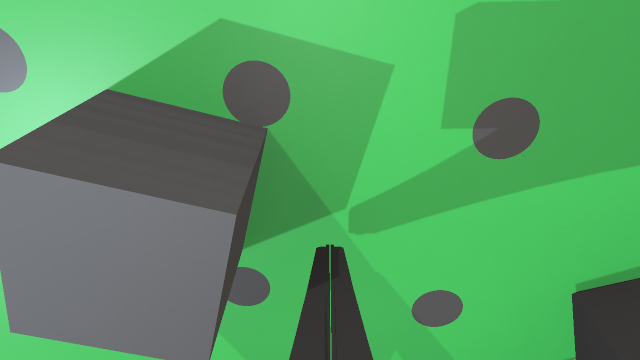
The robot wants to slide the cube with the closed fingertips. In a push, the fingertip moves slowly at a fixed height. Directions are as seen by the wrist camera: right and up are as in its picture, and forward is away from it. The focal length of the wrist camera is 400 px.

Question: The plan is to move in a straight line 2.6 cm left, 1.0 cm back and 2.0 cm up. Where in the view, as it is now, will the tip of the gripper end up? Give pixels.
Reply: (216, 177)

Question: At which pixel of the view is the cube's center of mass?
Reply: (153, 218)

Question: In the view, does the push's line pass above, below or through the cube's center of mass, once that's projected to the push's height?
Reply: Above it

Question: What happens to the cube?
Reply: It slides, and turns counterclockwise by about 25° (seen from above).
